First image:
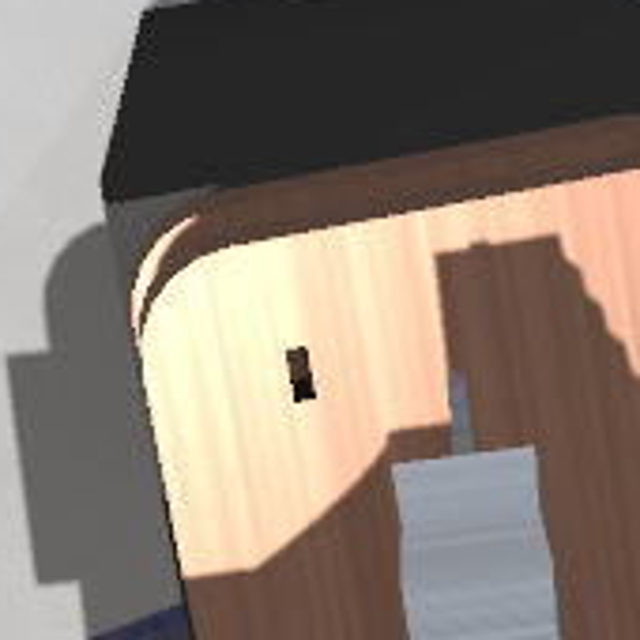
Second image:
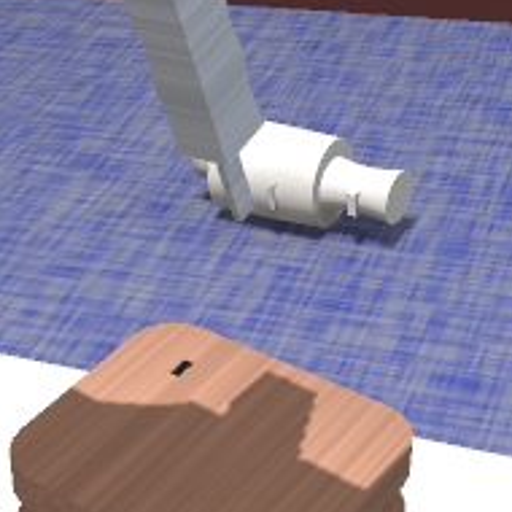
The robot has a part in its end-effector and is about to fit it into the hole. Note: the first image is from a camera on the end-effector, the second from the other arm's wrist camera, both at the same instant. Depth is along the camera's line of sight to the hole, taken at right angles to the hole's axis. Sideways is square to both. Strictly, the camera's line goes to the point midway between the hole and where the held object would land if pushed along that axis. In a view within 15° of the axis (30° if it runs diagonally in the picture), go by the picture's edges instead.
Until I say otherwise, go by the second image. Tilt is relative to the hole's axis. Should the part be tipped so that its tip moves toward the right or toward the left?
Its tip should move toward the left.
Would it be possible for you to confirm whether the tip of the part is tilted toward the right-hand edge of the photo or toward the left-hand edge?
It is tilted toward the right-hand edge.
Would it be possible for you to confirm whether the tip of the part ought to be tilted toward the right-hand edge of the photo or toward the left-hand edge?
It ought to be tilted toward the left-hand edge.
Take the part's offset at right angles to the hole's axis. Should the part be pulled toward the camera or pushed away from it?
pushed
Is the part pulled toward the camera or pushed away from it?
pulled
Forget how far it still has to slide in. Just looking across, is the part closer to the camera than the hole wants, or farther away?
closer
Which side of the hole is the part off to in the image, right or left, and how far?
Right, 9.7 mm
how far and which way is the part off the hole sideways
9.7 mm right
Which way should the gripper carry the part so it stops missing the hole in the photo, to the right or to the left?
It should carry it to the left.
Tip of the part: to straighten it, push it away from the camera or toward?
Toward
